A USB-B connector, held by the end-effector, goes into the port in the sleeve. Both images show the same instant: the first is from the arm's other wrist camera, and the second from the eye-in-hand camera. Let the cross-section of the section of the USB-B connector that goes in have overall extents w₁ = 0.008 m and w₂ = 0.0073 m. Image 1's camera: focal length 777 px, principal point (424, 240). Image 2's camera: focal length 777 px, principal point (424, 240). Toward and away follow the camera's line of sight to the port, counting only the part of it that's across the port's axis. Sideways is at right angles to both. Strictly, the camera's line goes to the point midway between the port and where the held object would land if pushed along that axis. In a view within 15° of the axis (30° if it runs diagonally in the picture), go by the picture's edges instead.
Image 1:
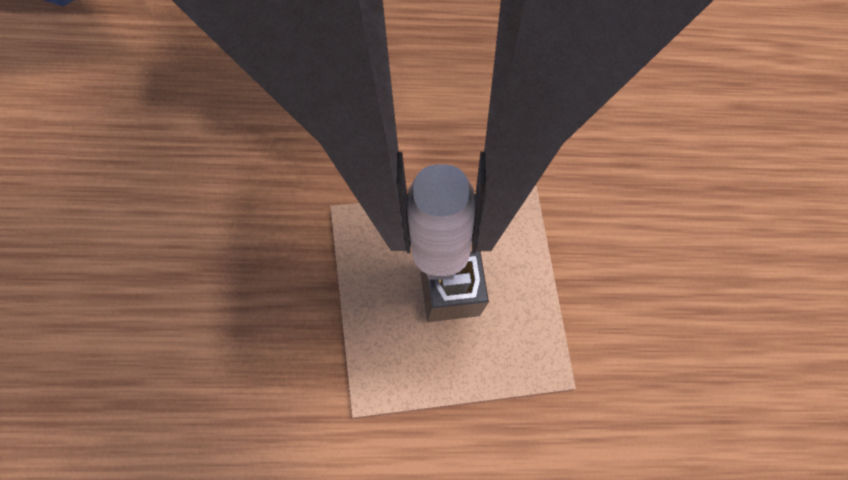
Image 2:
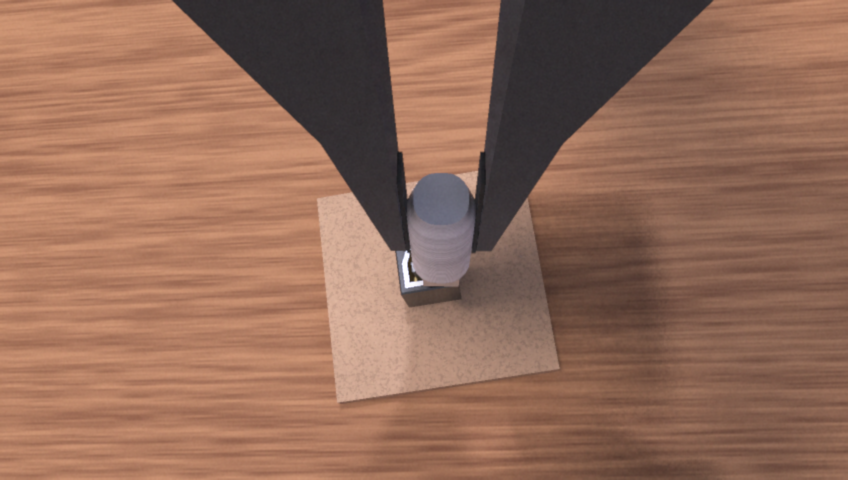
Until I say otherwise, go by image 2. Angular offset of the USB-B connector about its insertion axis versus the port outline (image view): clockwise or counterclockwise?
clockwise

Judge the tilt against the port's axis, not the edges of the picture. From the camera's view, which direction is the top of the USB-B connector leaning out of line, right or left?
Right

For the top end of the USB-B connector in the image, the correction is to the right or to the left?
left

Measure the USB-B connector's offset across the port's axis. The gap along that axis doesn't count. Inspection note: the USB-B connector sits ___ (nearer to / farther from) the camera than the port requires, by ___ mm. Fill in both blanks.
Nearer to, 3.8 mm

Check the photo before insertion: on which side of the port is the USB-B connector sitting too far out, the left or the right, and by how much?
The right, 2.8 mm

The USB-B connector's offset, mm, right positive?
2.8 mm

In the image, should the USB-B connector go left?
Yes
